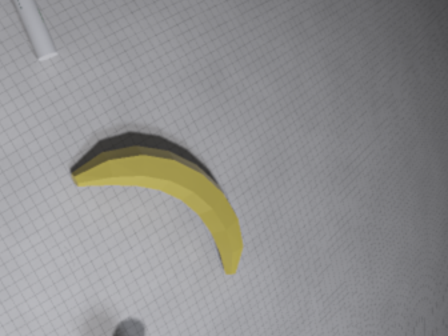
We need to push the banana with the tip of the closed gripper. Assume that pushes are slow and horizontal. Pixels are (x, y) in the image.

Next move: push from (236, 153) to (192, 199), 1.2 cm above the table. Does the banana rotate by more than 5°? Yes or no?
Yes
